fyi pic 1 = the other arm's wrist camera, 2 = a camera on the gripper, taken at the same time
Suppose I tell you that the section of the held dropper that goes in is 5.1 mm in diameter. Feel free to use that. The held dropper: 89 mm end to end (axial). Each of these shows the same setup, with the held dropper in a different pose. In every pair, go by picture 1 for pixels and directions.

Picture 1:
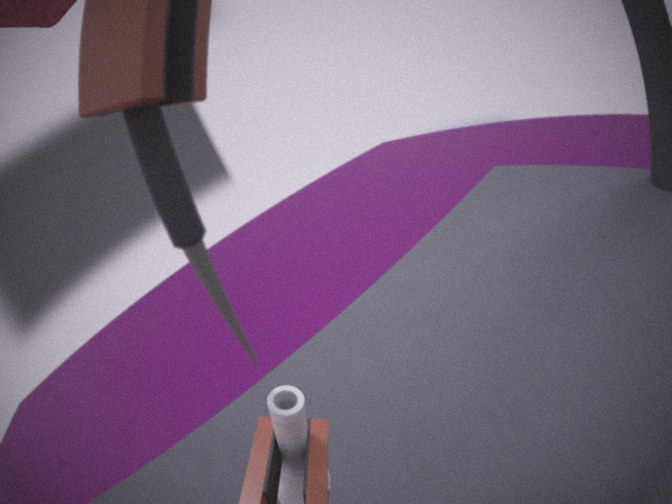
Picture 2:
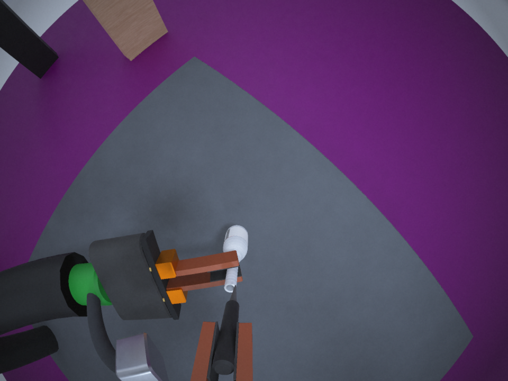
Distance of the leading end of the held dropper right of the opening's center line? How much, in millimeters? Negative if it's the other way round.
-5.4

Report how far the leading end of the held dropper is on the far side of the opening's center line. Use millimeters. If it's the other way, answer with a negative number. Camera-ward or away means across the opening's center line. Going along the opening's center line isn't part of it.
7.9

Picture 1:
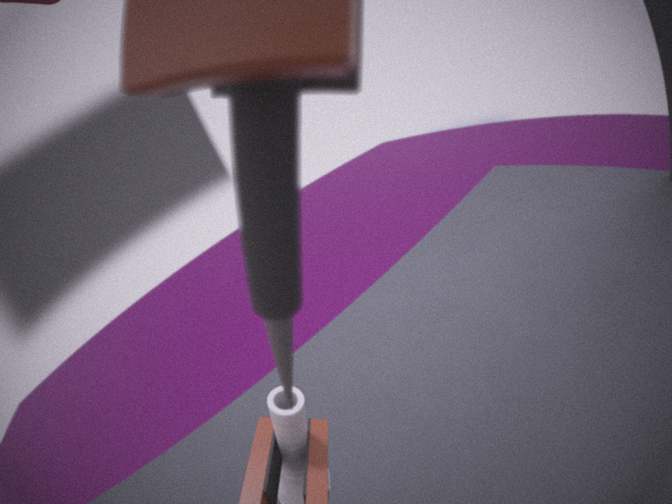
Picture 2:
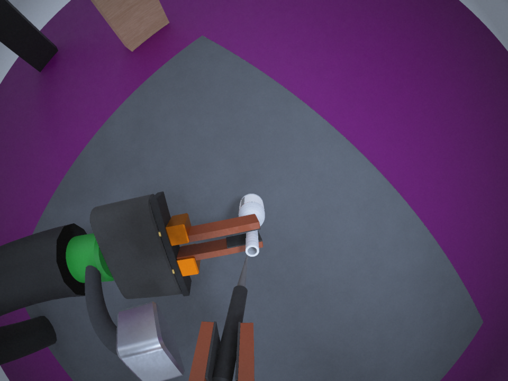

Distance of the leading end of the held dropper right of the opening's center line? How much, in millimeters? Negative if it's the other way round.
1.0

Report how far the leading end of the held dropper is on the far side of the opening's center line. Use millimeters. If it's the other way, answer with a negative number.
-4.0

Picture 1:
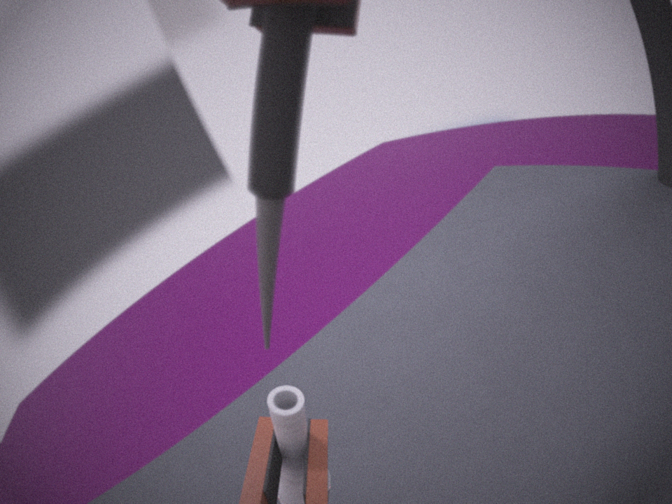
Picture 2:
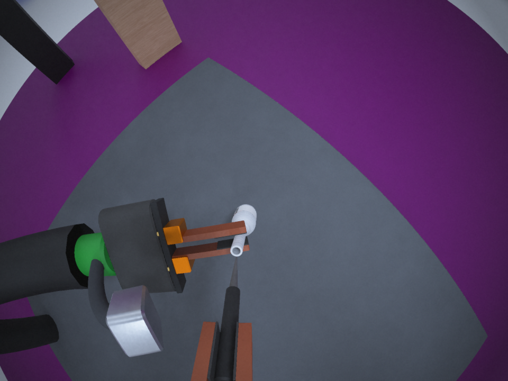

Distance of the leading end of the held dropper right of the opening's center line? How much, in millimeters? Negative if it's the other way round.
-2.3

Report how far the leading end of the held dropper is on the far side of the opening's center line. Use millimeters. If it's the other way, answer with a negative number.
3.2

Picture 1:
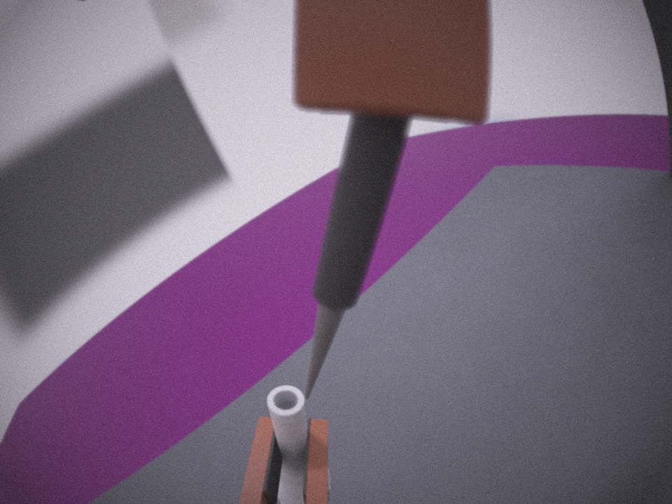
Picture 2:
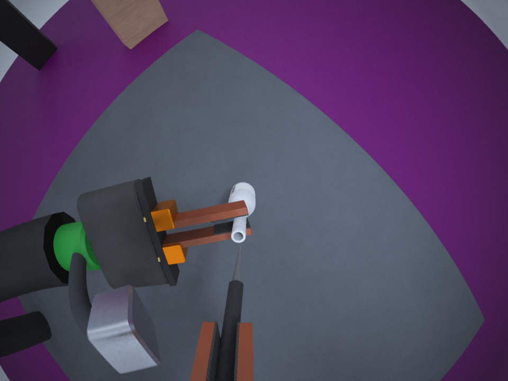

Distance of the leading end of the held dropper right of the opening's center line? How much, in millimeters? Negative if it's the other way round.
5.2

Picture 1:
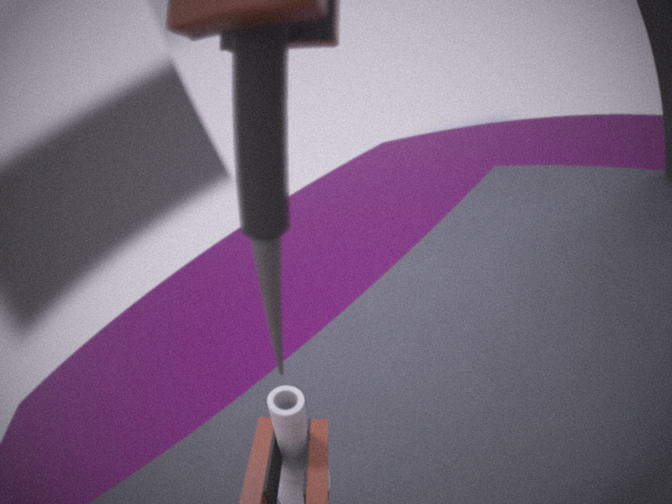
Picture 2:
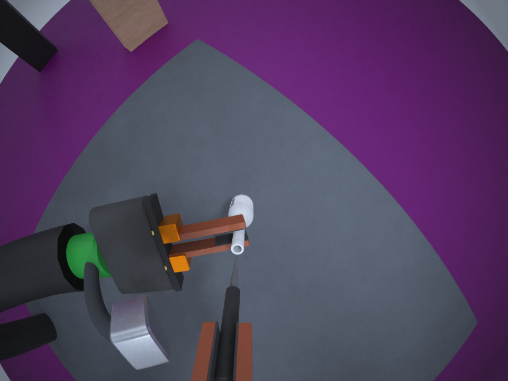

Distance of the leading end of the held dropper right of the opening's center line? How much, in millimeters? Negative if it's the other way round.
0.0

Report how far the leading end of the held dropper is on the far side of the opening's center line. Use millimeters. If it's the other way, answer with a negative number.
0.0

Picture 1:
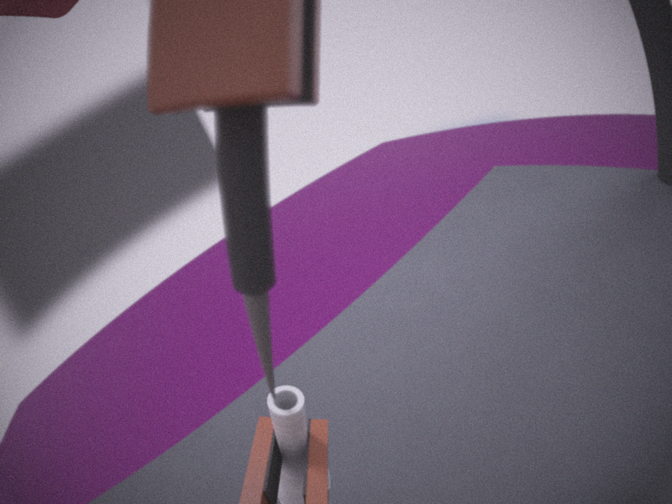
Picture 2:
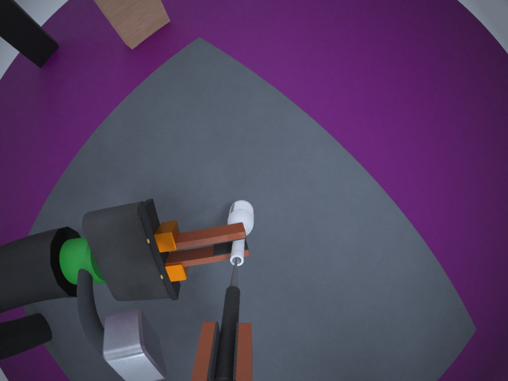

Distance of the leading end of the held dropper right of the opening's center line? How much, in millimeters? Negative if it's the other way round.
-2.8

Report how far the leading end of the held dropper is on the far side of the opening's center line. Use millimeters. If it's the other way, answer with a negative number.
1.0
